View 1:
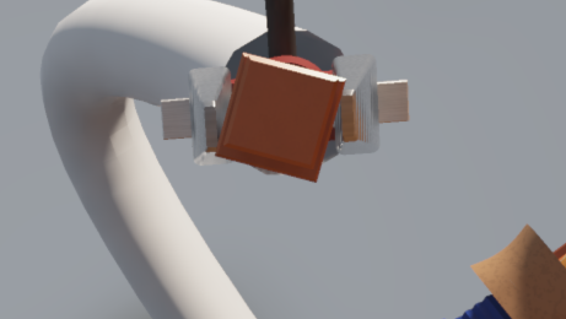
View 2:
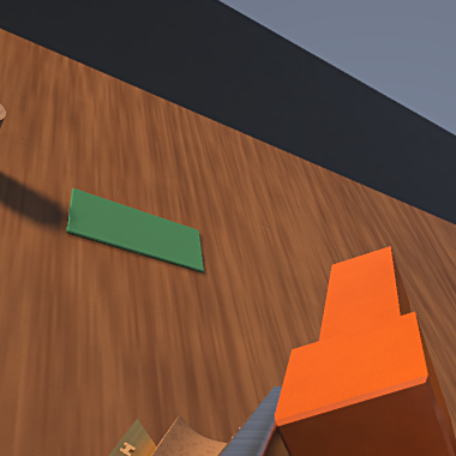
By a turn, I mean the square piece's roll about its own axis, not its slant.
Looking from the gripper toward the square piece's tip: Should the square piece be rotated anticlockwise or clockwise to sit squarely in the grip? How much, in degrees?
19.0° clockwise
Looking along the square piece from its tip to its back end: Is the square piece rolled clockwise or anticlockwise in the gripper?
clockwise
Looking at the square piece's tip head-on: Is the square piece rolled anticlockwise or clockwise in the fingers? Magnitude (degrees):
19.0° clockwise
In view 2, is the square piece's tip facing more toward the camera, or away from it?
away
